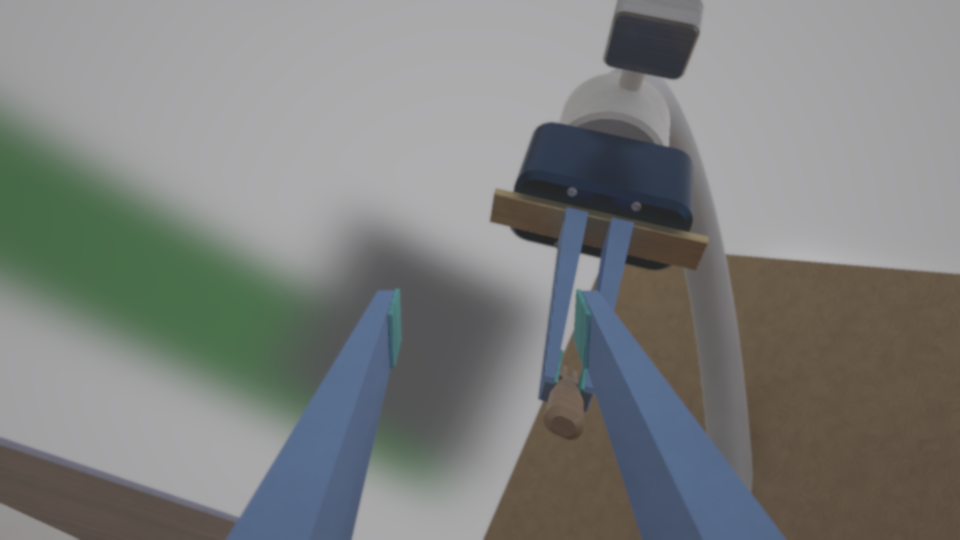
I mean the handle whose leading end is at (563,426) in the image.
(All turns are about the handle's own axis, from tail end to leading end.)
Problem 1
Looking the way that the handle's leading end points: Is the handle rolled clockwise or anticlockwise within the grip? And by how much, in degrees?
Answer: 11° anticlockwise

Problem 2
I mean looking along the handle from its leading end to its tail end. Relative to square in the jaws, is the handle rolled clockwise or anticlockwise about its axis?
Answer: Clockwise
